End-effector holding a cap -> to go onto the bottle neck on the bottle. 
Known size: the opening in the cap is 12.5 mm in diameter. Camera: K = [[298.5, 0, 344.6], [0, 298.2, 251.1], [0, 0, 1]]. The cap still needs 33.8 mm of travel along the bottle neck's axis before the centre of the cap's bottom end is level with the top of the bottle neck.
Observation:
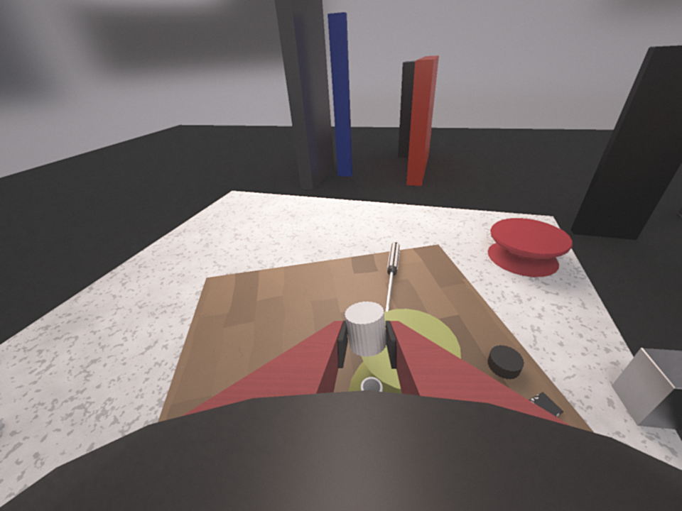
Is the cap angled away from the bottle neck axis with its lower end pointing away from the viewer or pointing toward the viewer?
toward

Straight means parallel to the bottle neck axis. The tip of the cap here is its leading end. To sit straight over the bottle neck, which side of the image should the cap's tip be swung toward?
Left

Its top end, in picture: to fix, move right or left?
right

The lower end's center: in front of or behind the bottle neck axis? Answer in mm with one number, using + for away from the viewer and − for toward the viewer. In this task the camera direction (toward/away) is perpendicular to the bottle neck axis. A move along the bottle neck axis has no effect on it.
2

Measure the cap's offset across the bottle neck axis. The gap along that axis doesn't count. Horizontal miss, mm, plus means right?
-2 mm

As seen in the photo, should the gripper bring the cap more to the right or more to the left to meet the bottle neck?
It should bring it more to the right.

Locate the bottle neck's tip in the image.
(371, 386)

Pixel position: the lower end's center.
(368, 343)

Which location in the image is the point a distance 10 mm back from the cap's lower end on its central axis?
(366, 326)

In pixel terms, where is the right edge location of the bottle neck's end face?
(382, 387)

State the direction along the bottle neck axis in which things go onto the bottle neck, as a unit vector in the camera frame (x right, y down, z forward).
[0.05, 0.83, 0.56]

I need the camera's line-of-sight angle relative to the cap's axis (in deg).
50.4

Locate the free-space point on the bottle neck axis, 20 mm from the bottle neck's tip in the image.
(371, 364)

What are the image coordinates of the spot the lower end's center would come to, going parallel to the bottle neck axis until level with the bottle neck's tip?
(368, 383)
